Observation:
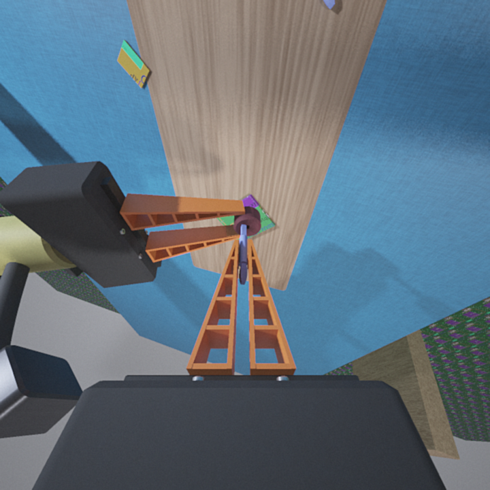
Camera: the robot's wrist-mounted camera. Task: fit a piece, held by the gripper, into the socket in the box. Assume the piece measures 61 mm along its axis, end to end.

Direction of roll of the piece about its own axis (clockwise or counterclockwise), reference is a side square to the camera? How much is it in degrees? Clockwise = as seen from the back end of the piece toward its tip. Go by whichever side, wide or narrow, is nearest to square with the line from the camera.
Can't tell exactly from this view: probably between 48° clockwise and 22° counterclockwise. A closer look or another angle would help.
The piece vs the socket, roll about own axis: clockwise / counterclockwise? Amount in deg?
Unclear from this view: probably between 49° clockwise and 21° counterclockwise. A closer look or another angle would help.
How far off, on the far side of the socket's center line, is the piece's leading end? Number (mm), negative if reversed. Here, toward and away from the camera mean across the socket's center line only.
-1.5
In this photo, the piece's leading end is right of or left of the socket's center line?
left
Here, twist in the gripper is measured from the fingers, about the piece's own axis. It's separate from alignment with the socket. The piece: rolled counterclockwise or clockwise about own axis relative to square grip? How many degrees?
Hard to tell from this view: somewhere between 39° clockwise and 32° counterclockwise. A closer look or another angle would help.
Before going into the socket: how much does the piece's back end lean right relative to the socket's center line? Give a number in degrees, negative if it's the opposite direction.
0
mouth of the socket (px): [247, 227]
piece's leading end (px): [243, 226]
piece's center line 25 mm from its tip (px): [243, 246]
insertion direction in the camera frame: [0.00, -0.76, 0.65]
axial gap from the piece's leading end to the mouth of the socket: 0.6 mm
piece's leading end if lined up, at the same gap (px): [247, 227]
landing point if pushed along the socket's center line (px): [243, 225]
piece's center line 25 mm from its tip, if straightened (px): [243, 246]
